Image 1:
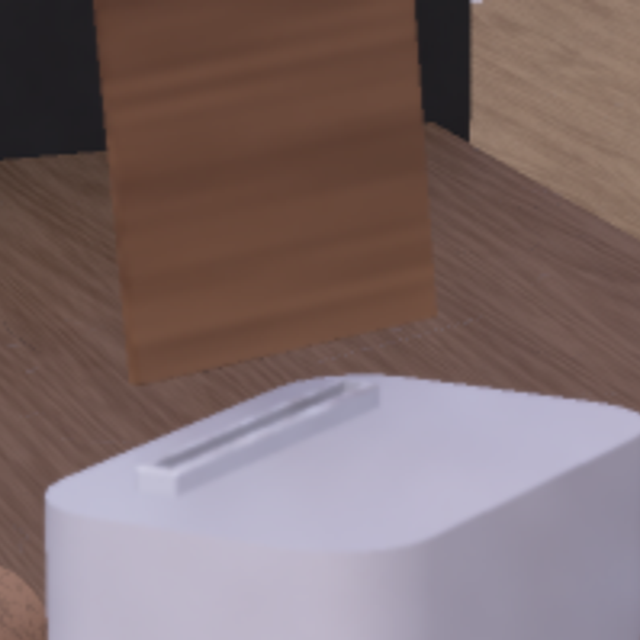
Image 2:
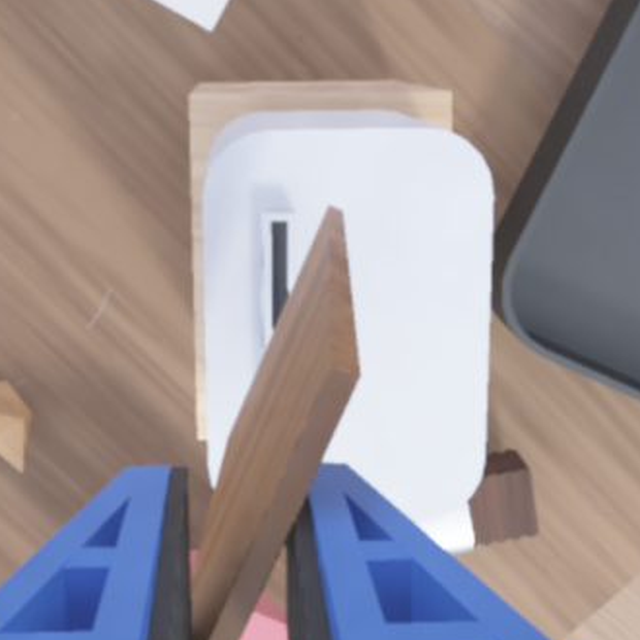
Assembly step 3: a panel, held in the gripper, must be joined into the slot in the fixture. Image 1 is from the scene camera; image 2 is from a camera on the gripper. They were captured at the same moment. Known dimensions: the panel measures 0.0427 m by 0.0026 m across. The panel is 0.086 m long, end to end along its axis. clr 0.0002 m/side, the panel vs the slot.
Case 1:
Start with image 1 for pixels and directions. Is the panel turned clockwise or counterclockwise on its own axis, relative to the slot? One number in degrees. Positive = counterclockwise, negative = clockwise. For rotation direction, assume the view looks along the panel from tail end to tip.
-23

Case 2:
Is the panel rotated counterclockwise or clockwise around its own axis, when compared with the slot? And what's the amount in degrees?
clockwise, 23°

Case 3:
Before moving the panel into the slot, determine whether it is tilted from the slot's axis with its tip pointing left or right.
right

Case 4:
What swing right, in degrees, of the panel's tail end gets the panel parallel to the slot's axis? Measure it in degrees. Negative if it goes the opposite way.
4

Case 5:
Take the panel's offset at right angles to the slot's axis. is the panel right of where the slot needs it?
yes

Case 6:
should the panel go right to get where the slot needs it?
no

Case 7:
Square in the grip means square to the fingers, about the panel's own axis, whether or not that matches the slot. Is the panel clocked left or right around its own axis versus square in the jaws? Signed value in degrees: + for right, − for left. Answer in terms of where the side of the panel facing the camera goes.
-23

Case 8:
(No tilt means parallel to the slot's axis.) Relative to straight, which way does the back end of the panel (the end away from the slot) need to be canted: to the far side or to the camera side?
Camera side

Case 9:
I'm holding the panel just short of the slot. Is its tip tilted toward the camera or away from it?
Toward the camera.

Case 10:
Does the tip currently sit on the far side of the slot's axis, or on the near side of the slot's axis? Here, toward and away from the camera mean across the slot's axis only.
far side
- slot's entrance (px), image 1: (260, 423)
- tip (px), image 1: (285, 350)
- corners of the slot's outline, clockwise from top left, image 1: (150, 464), (344, 381), (364, 384), (171, 468)
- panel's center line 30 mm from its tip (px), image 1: (264, 98)
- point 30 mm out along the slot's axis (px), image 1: (258, 173)
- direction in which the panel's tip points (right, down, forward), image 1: [0.12, 0.94, 0.30]
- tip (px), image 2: (283, 326)
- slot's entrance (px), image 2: (280, 344)
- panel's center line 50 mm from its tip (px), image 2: (266, 437)
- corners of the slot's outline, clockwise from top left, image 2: (270, 220), (288, 220), (289, 462), (273, 463)
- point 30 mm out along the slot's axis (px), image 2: (290, 402)
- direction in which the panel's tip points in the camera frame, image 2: [0.07, -0.20, 0.98]
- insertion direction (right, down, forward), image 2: [-0.03, -0.20, 0.98]
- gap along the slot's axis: 7.7 mm
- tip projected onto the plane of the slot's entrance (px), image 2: (281, 314)
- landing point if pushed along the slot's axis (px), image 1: (285, 413)
